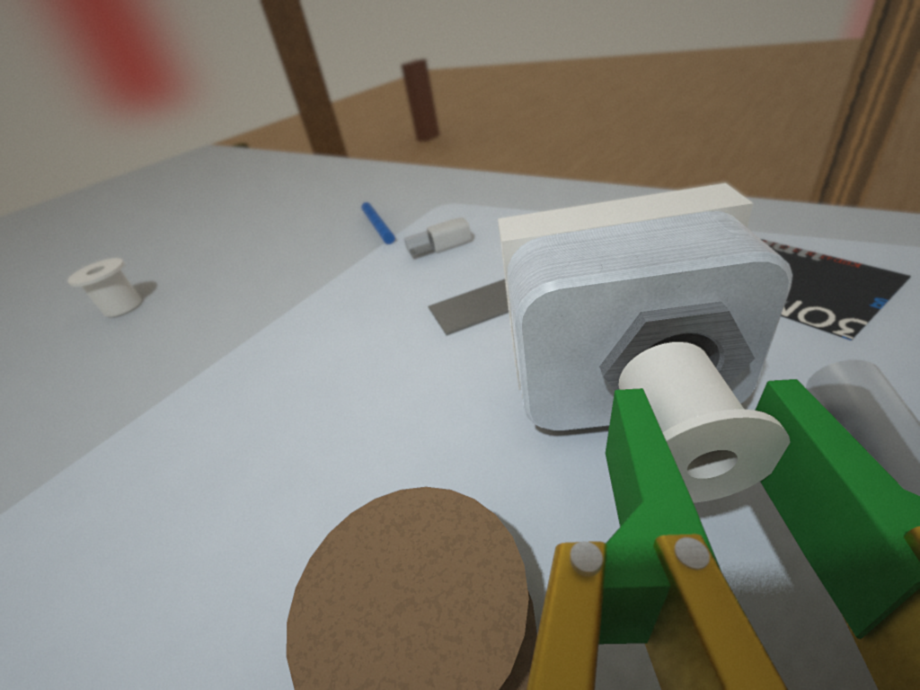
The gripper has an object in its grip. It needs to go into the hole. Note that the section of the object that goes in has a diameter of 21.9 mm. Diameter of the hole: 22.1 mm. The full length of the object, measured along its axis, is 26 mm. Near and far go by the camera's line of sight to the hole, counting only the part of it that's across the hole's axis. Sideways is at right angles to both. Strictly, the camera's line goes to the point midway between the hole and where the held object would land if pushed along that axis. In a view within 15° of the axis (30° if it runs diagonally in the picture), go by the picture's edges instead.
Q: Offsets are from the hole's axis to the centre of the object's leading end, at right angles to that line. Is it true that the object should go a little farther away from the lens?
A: Yes
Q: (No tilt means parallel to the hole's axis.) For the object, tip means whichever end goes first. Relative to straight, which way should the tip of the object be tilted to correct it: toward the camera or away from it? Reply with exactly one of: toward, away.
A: away
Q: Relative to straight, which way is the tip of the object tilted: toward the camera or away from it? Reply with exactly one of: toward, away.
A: toward
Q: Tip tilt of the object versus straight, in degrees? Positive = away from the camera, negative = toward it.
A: -3°
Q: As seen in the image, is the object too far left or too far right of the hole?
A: Too far left
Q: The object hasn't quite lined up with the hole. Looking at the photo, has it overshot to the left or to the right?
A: It has overshot to the left.
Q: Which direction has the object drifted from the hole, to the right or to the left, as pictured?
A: It has drifted to the left.
